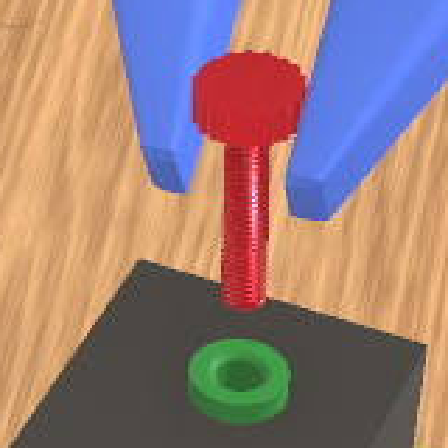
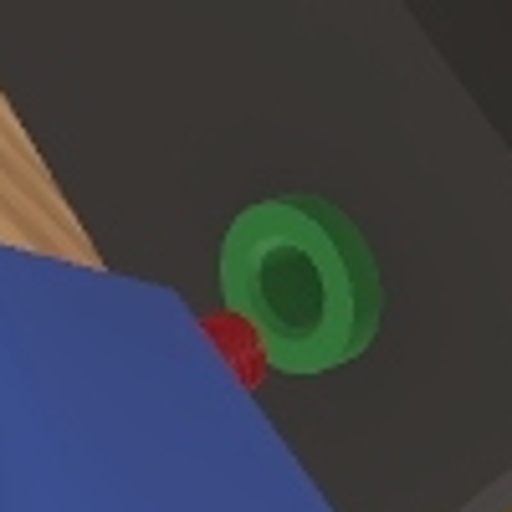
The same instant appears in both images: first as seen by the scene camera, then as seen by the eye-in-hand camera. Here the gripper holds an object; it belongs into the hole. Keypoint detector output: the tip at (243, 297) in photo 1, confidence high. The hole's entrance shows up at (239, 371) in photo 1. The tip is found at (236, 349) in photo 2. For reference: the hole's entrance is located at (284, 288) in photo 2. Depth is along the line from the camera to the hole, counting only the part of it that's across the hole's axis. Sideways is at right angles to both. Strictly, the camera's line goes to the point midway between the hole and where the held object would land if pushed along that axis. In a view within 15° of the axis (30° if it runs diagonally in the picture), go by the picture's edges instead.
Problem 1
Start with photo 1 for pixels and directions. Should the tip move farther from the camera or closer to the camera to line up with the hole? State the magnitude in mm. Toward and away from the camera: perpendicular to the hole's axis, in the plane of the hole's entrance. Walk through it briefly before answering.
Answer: Photo 1: tip at (243, 297), hole at (239, 371)
Photo 2: tip at (236, 349), hole at (284, 288)
Let g be the gap along the axis, d the offset away from photo 1's camera, and s the offset to the right in photo 1
s ≈ -0.2 mm
In photo 1 it looks 8.1 mm out along the axis: 0.75 g + 0.66 d = 8.1
In photo 2 it looks 4.1 mm out along the axis: 0.69 g - 0.42 d + 0.59 s = 4.1
Solving: g = 8.0 mm, d = 3.1 mm
Answer: Closer, 3.1 mm
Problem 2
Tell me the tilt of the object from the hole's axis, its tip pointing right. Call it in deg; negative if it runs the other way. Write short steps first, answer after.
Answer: Tip at (243, 297)
20 mm back along its center line: (247, 150)
If it were straight, that would be at (255, 152)
The difference has a component of 8.4 px left
At about 9.58 px/mm, that's 8.4 / 9.58 = 0.9 mm
Its tail end leans asin(0.9 / 20) = 3° that way, so its tip points right
Answer: 3
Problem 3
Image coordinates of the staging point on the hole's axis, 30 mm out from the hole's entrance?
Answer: (257, 155)
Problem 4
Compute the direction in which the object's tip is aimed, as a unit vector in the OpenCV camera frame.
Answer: [0.07, 0.77, 0.64]
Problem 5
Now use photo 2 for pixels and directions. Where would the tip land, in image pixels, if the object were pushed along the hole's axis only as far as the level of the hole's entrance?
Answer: (319, 317)
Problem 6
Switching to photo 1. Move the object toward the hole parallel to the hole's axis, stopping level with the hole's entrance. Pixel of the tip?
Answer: (238, 352)
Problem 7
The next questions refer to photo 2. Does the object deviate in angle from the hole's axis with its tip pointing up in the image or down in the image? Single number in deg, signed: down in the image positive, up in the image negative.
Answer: 1
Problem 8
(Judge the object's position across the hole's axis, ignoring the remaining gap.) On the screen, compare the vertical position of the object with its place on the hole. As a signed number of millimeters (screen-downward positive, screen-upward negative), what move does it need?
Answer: -2.4 mm
